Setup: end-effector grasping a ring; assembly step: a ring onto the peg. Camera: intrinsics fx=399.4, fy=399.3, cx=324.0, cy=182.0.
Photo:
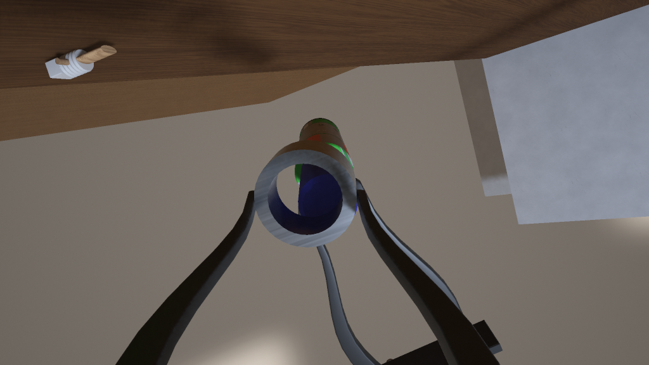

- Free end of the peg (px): (328, 204)
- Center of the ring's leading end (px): (309, 185)
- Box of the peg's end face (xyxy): [302, 180, 353, 228]
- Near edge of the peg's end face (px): (326, 180)
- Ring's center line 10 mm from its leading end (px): (307, 193)
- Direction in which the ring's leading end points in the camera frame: [0.06, -0.29, 0.96]
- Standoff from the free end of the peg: 2 mm
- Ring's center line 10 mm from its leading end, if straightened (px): (309, 193)
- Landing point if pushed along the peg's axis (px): (310, 184)
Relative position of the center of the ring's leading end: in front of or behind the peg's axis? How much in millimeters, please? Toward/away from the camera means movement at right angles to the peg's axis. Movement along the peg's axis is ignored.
9 mm in front
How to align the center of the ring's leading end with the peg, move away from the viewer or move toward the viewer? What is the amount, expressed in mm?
9 mm away
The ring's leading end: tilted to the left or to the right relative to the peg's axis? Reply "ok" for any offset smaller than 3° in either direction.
Right
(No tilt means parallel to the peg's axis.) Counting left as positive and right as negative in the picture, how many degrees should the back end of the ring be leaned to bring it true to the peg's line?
-5.5°
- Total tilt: 5.5°
